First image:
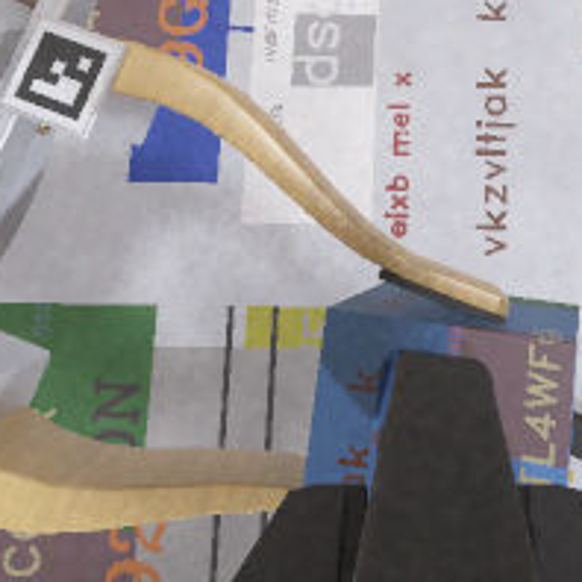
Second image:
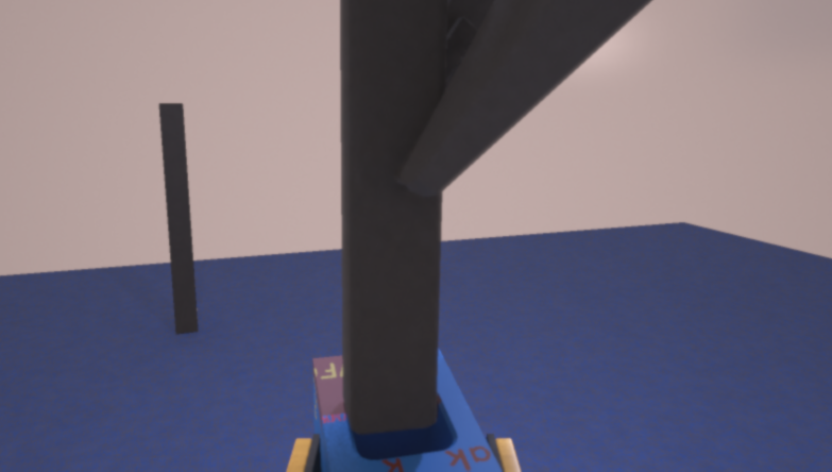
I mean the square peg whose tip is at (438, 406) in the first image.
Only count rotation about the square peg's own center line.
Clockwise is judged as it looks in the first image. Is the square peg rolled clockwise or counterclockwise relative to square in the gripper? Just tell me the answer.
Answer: Clockwise
